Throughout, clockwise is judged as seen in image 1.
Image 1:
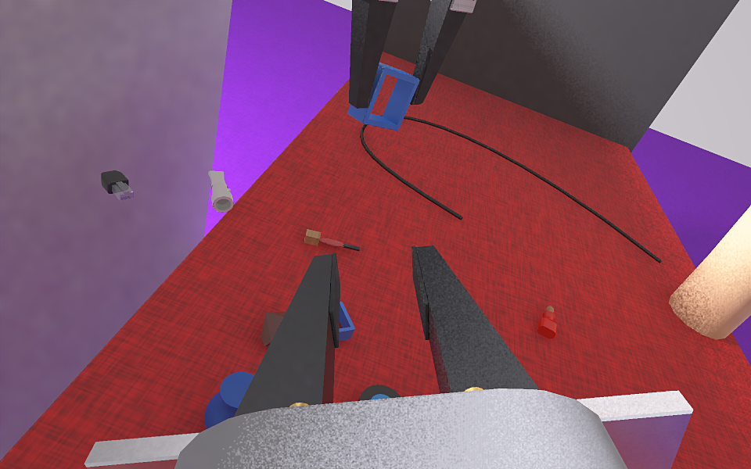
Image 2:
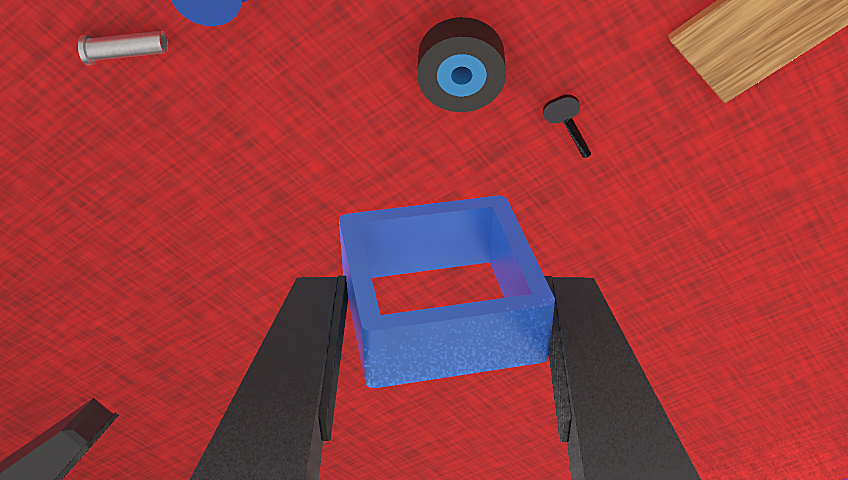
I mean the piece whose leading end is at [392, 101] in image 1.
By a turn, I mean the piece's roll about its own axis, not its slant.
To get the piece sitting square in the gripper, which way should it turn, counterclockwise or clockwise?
counterclockwise
